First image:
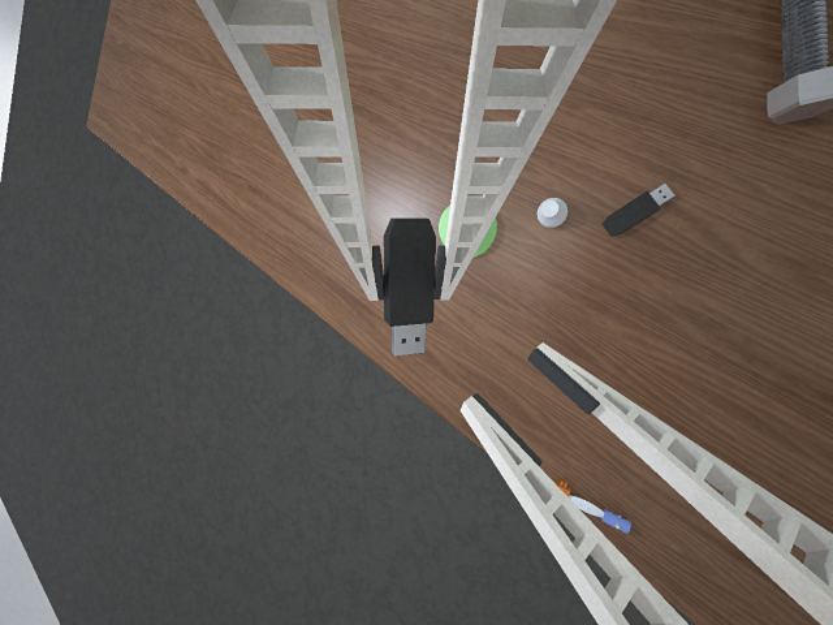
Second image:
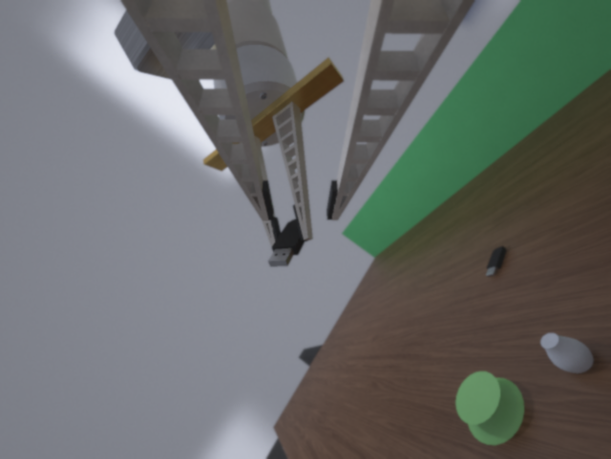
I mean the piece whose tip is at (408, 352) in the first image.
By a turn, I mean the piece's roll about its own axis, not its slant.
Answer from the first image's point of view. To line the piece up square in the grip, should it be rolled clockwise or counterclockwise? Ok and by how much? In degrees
18° clockwise
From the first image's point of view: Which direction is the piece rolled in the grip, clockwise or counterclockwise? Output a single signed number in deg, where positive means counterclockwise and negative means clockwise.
18
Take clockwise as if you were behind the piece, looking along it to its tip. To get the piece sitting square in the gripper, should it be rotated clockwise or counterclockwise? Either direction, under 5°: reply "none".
Clockwise
